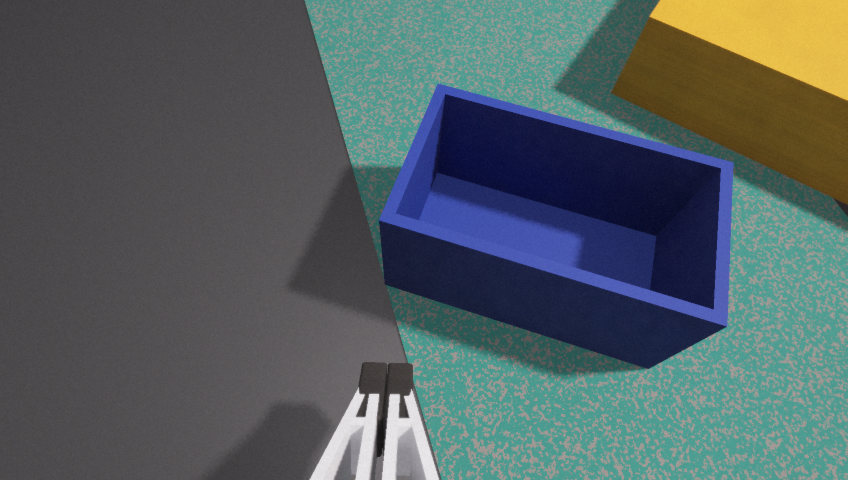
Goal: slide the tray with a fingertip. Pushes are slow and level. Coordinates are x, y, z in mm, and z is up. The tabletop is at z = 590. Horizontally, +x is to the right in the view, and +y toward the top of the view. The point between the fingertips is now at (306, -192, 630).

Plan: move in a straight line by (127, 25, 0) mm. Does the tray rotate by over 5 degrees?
Yes

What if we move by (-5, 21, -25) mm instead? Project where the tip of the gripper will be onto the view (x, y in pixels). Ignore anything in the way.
(378, 334)

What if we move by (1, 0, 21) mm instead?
(387, 363)
